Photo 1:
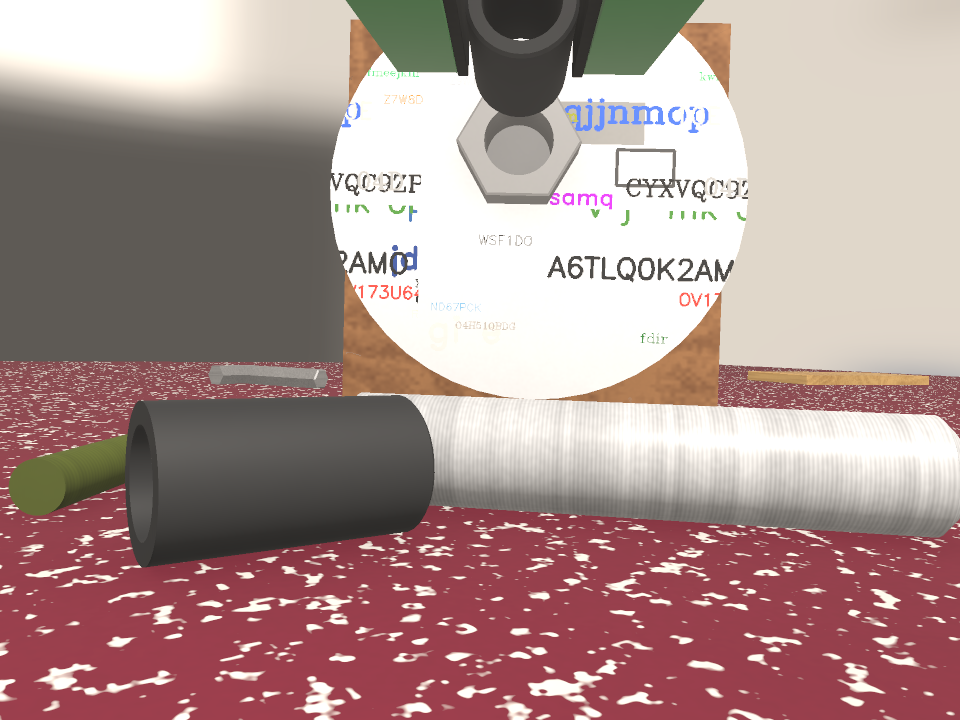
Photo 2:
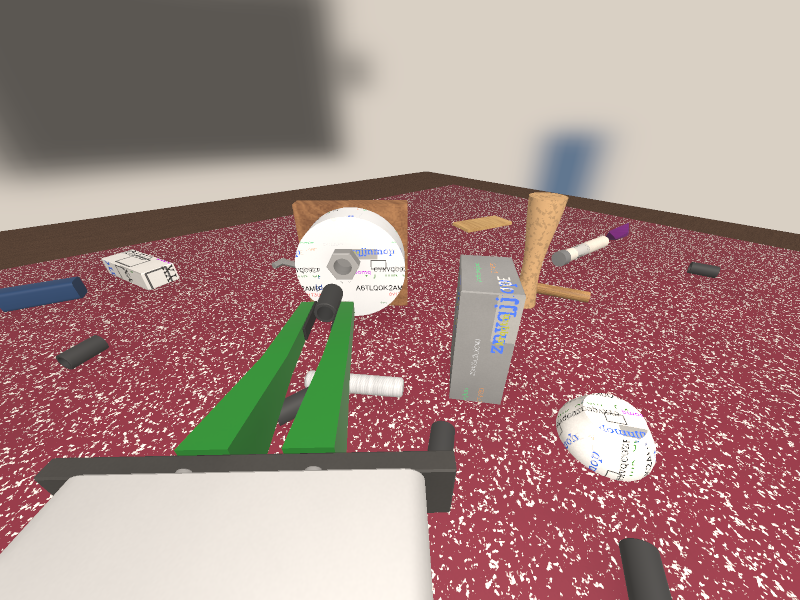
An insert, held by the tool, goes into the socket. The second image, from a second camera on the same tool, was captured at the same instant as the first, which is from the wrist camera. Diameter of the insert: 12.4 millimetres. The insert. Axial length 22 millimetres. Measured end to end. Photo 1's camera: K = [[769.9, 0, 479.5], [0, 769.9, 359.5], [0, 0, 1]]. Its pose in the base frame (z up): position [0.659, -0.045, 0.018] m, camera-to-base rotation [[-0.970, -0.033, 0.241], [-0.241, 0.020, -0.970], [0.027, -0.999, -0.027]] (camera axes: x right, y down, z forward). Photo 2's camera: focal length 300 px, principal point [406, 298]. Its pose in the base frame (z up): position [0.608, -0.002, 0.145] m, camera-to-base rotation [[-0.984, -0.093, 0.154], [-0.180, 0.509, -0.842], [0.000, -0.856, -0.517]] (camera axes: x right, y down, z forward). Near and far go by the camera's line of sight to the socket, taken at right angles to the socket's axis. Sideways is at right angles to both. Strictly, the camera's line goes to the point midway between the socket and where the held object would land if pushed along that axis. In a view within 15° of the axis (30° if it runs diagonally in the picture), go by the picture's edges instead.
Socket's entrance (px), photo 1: [518, 140]
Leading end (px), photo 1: [520, 71]
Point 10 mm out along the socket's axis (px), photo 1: [519, 124]
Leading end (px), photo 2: [332, 292]
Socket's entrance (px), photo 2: [342, 266]
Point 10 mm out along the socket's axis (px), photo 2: [340, 273]
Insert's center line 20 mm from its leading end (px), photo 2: [325, 311]
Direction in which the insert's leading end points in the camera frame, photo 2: [-0.02, -0.52, 0.86]
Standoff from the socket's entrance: 36.1 mm
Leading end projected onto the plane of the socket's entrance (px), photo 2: [342, 267]
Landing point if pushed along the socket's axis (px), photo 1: [518, 140]
